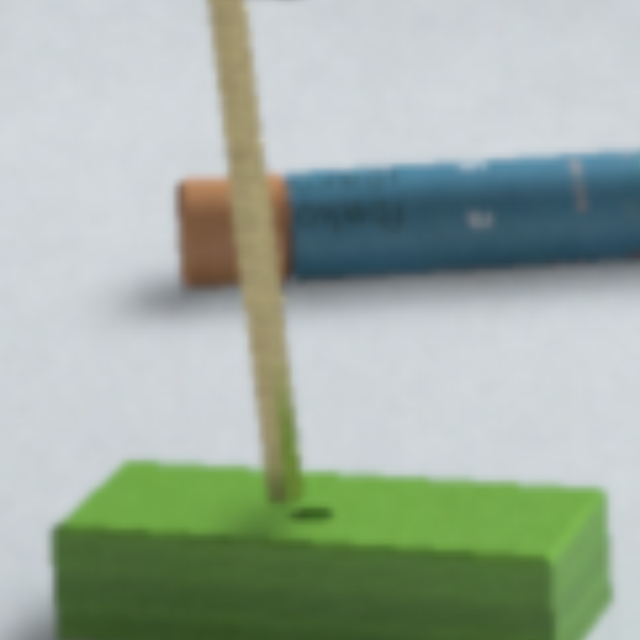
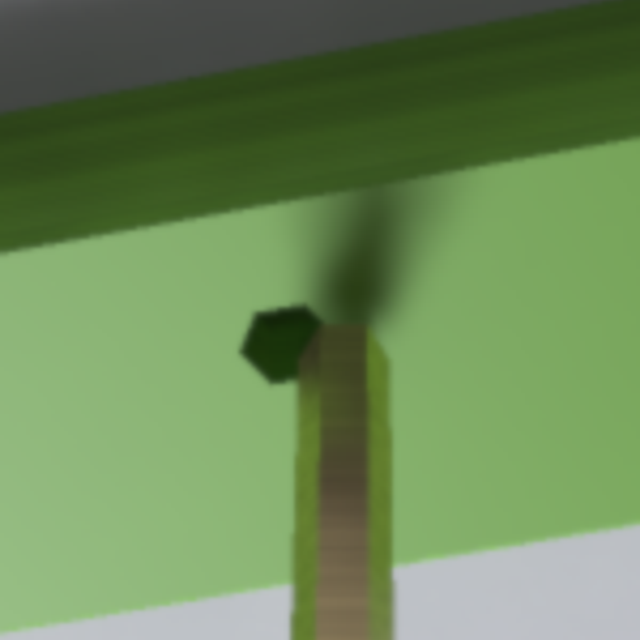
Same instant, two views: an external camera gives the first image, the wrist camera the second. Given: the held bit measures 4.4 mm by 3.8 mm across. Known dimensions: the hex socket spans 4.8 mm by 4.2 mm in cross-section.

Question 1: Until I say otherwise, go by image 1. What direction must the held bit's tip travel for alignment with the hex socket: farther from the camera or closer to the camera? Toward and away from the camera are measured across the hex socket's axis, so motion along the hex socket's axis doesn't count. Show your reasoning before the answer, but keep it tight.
Image 1: tip at [286, 495], hex socket at [311, 514]
Image 2: tip at [344, 358], hex socket at [288, 344]
Let g be the gap along the axis, d the offset away from image 1's camera, and s the offset to the right in image 1
s ≈ -2.4 mm
In image 1 it looks 2.0 mm out along the axis: 0.95 g + 0.31 d = 2.0
In image 2 it looks 0.7 mm out along the axis: 0.54 g + 0.74 d + 0.4 s = 0.7
Solving: g = 1.8 mm, d = 0.9 mm
=> closer

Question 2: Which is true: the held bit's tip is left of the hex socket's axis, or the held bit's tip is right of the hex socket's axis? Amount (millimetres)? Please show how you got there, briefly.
Tip at [286, 495], hex socket at [311, 514]
Gap along the axis ≈ 1.7 mm
Pushed straight in, it lands at [287, 512]
Its miss has a component of 24.5 px left
Scale that way ≈ 10.04 px/mm
Offset = 24.5 / 10.04 = 2.4 mm
=> 2.4 mm left

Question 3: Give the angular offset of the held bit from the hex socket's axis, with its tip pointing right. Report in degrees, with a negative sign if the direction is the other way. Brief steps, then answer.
Tip at [286, 495]
50 mm back along its center line: [230, 30]
If it were straight, that would be at [256, 6]
The difference has a component of 27.1 px left
At about 10.23 px/mm, that's 27.1 / 10.23 = 2.6 mm
Its tail end leans asin(2.6 / 50) = 3° that way, so its tip points right
=> 3

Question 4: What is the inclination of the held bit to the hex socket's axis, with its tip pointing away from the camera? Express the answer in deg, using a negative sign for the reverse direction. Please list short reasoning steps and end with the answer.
If it were straight, the held bit would be seen about 72° from end-on
It's seen about 64° from end-on
Its tail end leans 72 - 64 = 8° closer to the camera, so its tip points farther from the camera
=> 8

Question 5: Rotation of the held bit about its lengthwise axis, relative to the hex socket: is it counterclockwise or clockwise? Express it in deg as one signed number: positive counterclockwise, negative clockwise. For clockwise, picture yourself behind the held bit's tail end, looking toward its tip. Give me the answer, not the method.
-11

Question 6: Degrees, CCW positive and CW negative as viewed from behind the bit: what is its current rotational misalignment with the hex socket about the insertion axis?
-11°

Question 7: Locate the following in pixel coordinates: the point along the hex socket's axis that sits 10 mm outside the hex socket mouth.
[306, 417]

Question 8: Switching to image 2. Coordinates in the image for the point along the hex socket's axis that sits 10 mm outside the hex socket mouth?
[291, 463]

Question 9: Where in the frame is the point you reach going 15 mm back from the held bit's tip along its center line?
[343, 497]

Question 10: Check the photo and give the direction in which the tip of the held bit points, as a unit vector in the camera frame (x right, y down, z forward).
[0.03, -0.53, 0.85]

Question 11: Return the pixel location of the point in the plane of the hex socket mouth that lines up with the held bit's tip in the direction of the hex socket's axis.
[343, 338]
